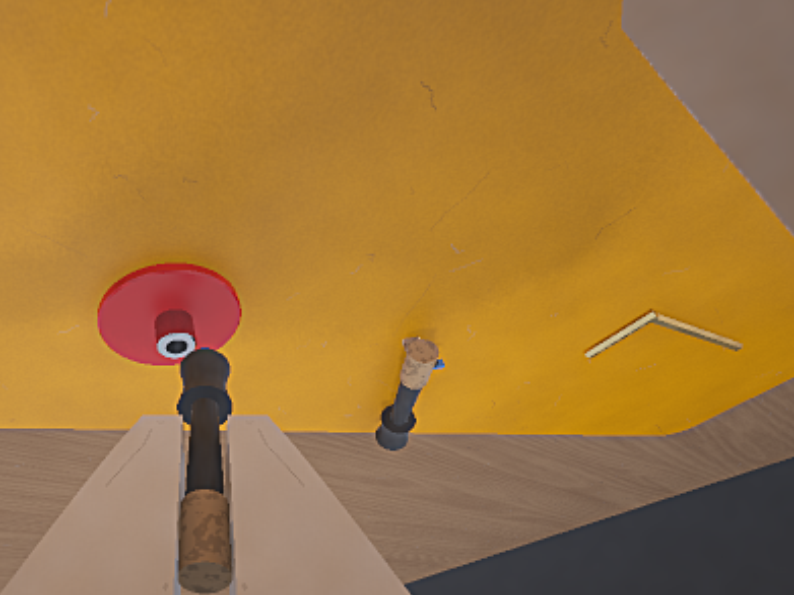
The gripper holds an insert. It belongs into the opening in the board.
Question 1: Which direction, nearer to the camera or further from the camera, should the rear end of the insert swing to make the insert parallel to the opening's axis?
Further
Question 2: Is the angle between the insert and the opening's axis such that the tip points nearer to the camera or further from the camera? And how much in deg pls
21° further
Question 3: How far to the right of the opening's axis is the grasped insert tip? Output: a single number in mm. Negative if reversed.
6
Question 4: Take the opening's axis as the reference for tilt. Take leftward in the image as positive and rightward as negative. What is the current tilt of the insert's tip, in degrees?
-6°
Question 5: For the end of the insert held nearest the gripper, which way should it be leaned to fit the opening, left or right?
right
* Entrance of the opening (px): (176, 347)
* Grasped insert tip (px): (204, 353)
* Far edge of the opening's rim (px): (178, 353)
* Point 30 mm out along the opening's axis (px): (192, 462)
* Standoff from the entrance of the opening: 4 mm
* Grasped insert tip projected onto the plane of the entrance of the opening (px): (202, 341)
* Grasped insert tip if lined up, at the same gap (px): (178, 359)
